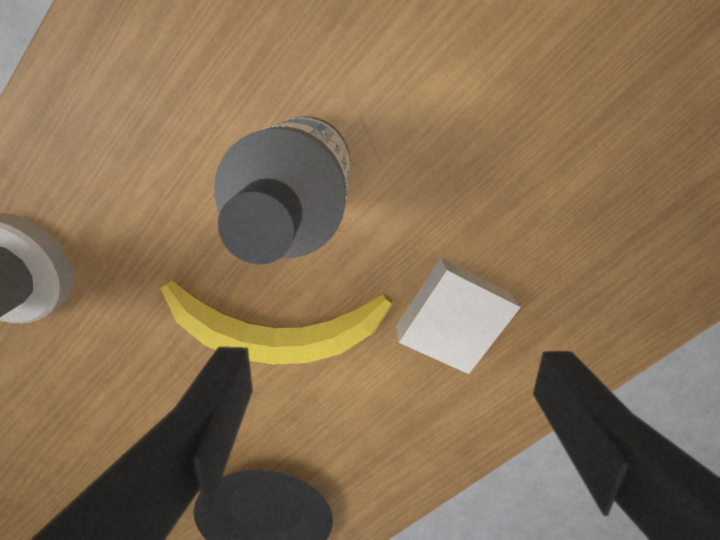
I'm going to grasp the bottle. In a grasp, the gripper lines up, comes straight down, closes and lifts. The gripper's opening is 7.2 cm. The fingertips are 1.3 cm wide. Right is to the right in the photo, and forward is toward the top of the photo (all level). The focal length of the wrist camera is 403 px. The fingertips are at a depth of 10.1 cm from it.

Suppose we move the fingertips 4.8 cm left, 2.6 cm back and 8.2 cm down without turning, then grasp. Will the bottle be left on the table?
Yes
